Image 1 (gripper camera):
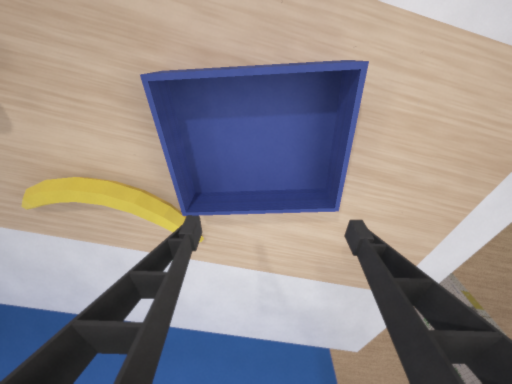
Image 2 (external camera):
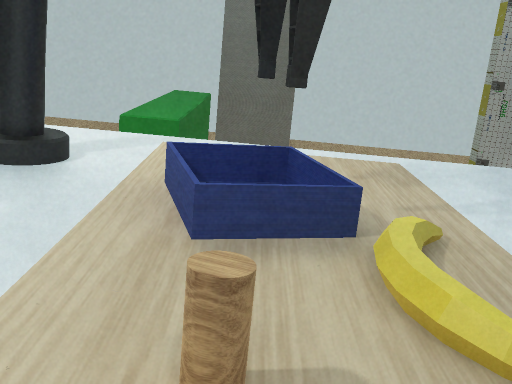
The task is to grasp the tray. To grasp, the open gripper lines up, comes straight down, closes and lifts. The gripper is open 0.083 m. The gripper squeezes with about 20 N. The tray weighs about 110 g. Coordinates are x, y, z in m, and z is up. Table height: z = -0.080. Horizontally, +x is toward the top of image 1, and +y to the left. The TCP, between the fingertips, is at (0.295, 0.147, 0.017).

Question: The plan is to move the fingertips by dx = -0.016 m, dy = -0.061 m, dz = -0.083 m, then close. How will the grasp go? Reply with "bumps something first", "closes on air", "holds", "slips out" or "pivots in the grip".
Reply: holds

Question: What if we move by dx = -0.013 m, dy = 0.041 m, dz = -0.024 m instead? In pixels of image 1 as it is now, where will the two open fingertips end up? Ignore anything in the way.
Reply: (154, 214) and (271, 217)
